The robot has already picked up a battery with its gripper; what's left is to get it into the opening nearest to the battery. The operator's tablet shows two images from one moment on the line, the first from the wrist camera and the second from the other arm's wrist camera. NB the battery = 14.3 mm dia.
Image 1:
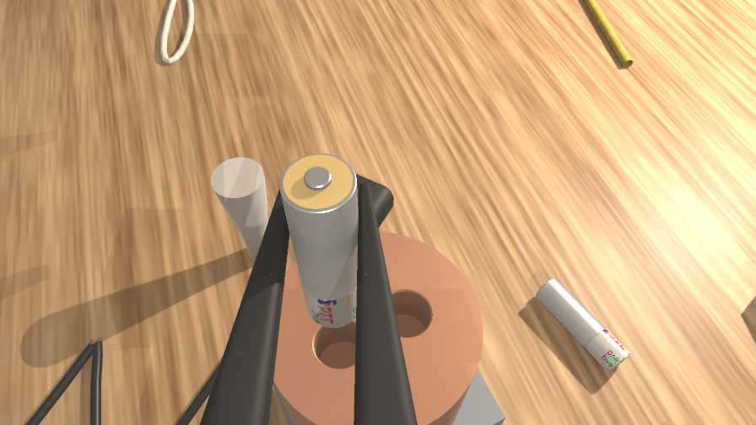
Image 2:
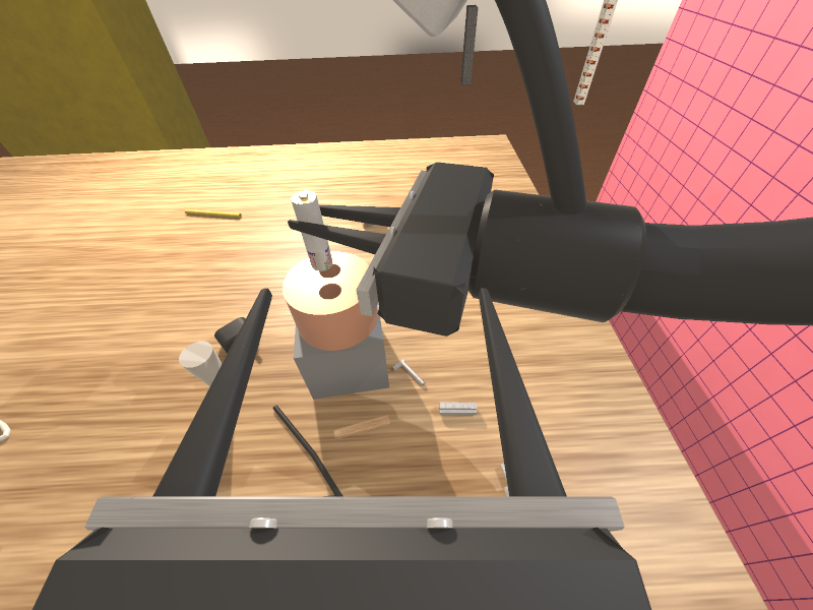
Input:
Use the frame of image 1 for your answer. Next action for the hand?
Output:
It's lined up and straight, so push it straight in.
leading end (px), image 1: [334, 302]
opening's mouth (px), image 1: [339, 342]
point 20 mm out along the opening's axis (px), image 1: [335, 313]
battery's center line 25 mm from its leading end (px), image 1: [327, 252]
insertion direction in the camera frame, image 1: [0.00, 0.58, 0.81]
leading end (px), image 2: [322, 264]
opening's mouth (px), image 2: [330, 291]
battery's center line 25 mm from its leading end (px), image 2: [313, 233]
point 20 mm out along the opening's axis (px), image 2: [324, 270]
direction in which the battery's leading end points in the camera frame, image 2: [0.03, 0.67, 0.75]
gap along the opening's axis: 25.7 mm
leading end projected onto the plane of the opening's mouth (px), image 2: [329, 291]
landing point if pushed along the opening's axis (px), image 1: [339, 341]
